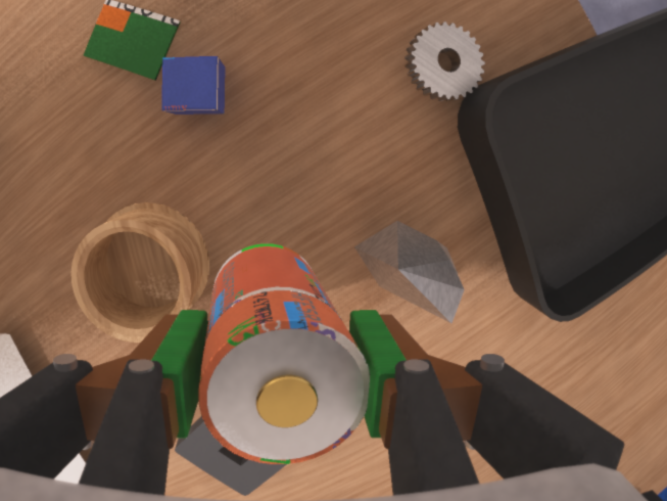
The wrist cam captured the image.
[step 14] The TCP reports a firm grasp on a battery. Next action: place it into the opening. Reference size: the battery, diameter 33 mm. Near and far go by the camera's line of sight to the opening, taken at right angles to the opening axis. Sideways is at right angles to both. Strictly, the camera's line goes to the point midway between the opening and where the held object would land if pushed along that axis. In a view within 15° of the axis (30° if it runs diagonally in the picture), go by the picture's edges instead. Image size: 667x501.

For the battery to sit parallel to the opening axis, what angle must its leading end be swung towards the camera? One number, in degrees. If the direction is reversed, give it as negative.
3
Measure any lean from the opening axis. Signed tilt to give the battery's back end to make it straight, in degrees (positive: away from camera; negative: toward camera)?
+3°
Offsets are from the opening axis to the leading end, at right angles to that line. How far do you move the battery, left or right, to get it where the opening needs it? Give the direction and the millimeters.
40.3 mm left
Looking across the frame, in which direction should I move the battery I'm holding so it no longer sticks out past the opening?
To the left.
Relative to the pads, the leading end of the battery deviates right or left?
Left
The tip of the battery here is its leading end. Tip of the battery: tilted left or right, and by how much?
Left by 4°
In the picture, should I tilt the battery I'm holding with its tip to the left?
No
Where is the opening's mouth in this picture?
(128, 283)
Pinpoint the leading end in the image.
(265, 294)
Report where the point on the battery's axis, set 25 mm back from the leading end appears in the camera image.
(271, 325)
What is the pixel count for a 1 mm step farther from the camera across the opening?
2.7
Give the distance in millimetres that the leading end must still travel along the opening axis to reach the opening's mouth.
3.0 mm
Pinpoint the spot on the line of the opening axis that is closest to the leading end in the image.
(125, 286)
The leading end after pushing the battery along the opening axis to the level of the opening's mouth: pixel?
(265, 291)
